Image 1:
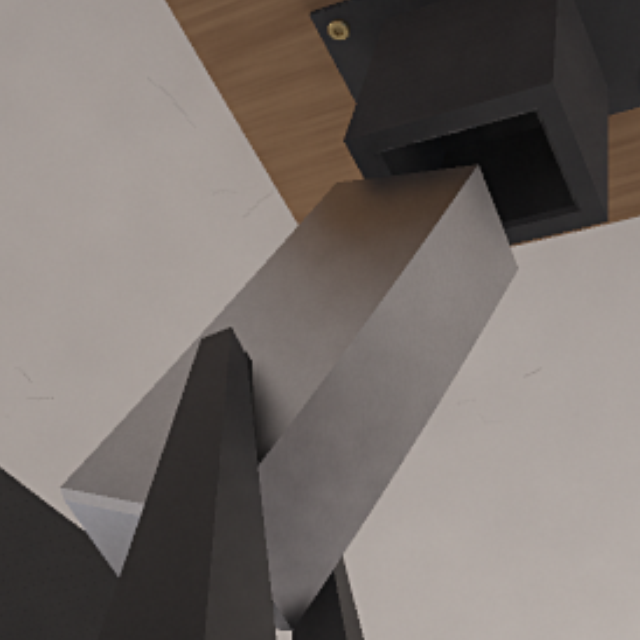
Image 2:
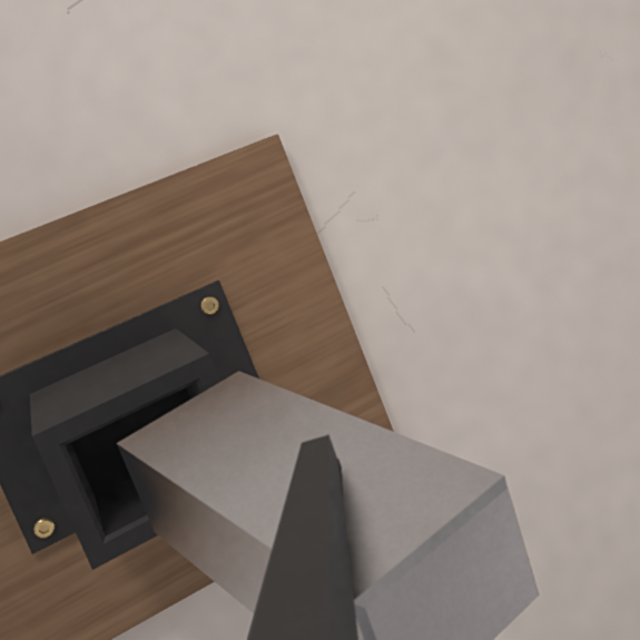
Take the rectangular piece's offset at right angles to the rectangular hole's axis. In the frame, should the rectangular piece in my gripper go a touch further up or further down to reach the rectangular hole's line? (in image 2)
down
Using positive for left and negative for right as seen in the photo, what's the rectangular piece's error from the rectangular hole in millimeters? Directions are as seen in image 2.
-8 mm
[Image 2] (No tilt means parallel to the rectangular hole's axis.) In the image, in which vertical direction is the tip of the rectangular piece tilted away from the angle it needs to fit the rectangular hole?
Up
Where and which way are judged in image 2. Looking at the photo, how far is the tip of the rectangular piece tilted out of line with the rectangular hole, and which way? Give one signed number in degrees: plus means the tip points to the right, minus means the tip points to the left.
-16°
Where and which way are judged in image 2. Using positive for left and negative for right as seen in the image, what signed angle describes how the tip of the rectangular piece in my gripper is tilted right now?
16°
